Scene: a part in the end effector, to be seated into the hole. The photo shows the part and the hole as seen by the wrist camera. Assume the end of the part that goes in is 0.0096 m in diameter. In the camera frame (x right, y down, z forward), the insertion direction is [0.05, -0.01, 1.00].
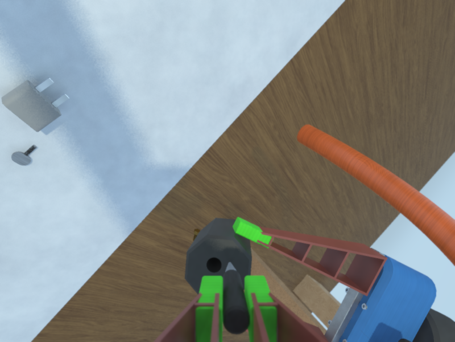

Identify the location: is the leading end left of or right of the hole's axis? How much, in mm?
right, 11 mm
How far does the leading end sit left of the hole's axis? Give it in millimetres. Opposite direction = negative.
-11
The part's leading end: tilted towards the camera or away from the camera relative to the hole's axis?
away
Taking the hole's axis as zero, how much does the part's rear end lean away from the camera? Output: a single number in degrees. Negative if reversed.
-7
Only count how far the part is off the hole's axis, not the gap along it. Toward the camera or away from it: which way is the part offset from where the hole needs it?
Toward
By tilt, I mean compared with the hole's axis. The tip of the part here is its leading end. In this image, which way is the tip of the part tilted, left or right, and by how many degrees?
Left, 3 degrees
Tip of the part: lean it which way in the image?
Right
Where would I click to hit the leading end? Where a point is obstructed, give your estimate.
(229,263)
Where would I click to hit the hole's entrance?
(214,265)
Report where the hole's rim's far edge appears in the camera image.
(212,272)
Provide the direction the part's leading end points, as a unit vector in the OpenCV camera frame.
[-0.02, 0.10, 0.99]
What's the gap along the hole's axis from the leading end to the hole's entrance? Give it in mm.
2 mm
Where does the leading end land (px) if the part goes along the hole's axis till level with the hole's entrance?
(229,262)
